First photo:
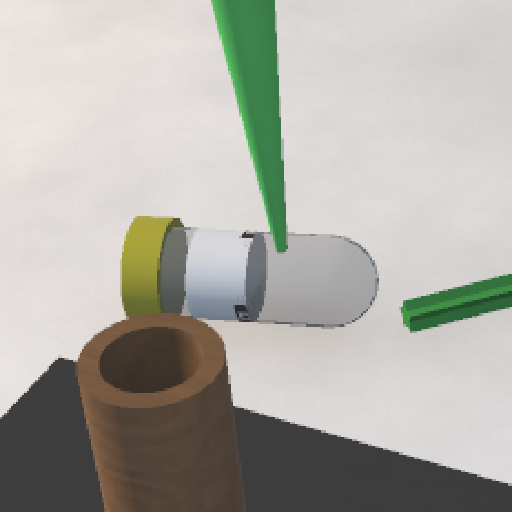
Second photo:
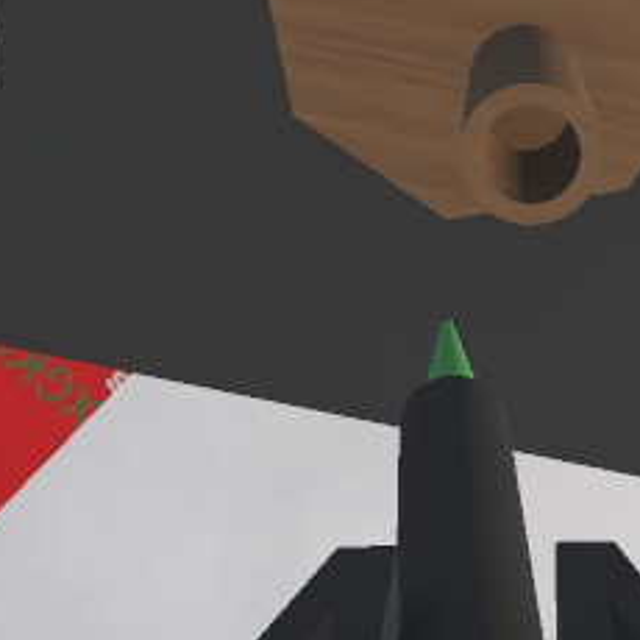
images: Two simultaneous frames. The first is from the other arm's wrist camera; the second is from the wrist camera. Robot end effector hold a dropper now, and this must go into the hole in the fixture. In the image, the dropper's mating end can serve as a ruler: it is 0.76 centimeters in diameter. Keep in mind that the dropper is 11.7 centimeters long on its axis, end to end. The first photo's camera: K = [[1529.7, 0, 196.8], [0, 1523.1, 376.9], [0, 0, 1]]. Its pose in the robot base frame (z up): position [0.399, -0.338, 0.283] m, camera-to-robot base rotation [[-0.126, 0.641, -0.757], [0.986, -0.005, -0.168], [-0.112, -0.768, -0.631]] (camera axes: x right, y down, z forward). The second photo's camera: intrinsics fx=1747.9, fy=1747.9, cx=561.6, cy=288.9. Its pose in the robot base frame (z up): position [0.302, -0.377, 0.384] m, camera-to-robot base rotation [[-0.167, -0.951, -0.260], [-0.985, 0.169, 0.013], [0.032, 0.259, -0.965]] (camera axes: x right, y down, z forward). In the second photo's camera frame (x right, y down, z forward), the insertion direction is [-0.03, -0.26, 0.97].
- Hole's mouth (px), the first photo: [150, 359]
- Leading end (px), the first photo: [281, 249]
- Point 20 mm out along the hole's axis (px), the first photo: [126, 217]
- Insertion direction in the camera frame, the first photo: [0.11, 0.77, 0.63]
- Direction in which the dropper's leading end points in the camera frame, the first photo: [0.16, 0.77, 0.62]
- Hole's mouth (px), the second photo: [530, 154]
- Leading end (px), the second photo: [446, 325]
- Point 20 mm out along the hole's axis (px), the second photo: [533, 187]
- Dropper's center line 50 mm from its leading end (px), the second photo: [456, 468]
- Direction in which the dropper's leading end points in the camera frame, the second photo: [-0.08, -0.26, 0.96]
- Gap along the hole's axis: 2 mm
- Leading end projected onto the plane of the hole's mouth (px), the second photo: [447, 321]
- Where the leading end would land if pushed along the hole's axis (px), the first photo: [282, 262]

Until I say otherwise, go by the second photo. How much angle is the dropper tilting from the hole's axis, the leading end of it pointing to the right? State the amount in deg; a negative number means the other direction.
-3

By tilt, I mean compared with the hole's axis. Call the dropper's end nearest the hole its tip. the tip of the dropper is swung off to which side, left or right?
left

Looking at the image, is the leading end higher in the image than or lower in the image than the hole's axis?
Lower

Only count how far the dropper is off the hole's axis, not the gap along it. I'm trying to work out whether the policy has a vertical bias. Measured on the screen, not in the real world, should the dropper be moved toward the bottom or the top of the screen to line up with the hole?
Top

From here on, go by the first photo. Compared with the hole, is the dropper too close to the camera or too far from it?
Too far

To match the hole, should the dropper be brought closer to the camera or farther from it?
Closer
